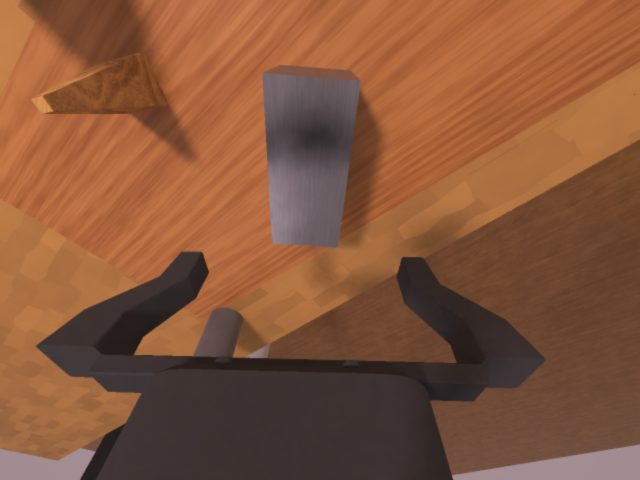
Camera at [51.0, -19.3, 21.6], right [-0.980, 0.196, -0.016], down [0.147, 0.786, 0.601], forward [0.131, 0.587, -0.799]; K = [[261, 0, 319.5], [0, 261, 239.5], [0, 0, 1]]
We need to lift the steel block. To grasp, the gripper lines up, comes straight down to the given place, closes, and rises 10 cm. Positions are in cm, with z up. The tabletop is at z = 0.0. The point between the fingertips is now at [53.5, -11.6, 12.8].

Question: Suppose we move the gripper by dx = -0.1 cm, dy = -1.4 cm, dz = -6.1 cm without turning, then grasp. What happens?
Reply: The fingers miss it, and close on air.
